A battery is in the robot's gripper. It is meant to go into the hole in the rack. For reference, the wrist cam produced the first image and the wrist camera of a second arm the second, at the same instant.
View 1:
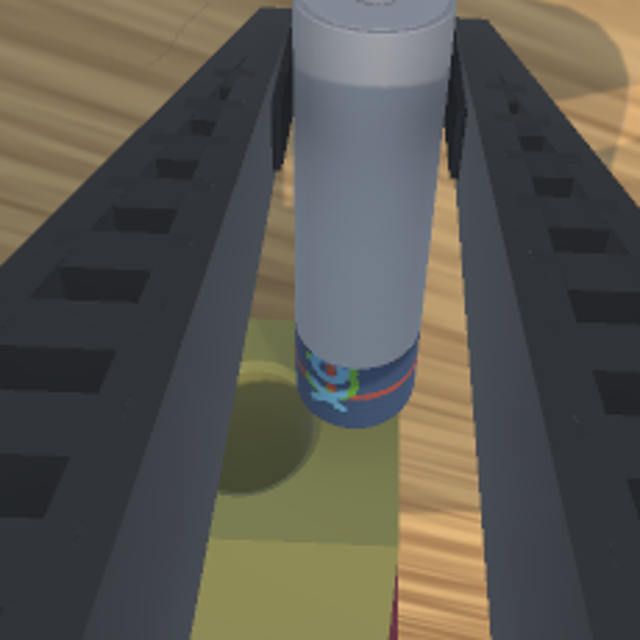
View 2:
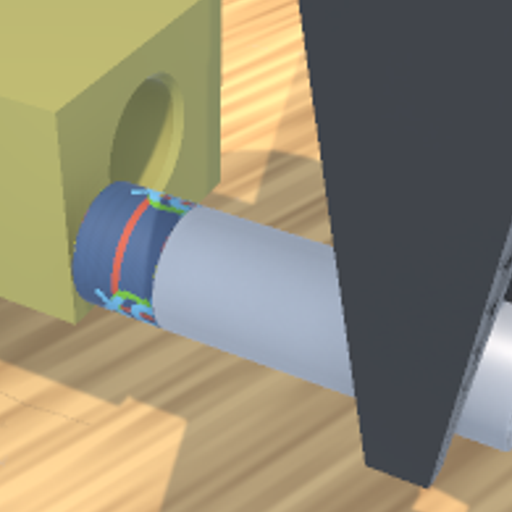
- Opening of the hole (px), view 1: [248, 422]
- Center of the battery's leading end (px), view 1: [355, 375]
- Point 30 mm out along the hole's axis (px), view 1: [239, 275]
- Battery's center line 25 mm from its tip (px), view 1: [361, 256]
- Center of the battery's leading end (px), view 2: [105, 241]
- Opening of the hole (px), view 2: [148, 145]
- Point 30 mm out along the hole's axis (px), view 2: [329, 199]
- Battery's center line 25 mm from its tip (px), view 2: [257, 293]
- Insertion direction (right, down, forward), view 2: [-0.88, -0.34, 0.34]
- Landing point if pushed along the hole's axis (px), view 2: [95, 238]
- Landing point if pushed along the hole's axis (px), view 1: [355, 382]
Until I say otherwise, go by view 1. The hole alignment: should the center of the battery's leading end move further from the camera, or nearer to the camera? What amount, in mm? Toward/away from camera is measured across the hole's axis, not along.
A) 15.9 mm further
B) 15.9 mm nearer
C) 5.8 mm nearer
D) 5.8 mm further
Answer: C
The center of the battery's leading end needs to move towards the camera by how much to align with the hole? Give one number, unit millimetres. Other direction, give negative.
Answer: 5.8
